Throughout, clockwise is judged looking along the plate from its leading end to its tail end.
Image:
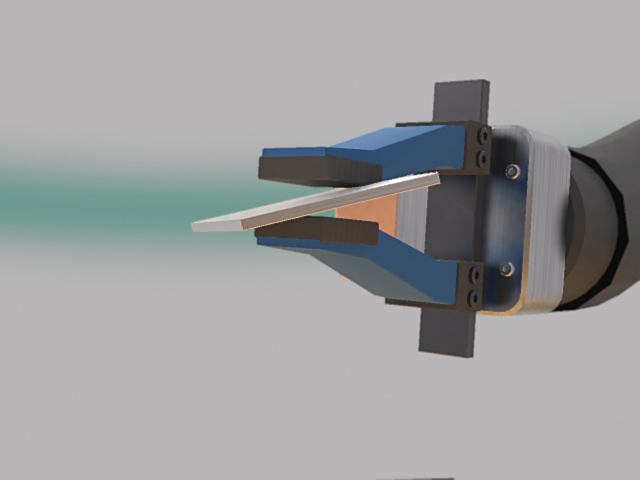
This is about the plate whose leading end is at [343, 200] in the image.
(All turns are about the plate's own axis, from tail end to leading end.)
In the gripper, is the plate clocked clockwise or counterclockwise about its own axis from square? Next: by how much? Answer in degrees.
Counterclockwise, 17°
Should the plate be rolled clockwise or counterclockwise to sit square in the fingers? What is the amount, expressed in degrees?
Clockwise, 17°
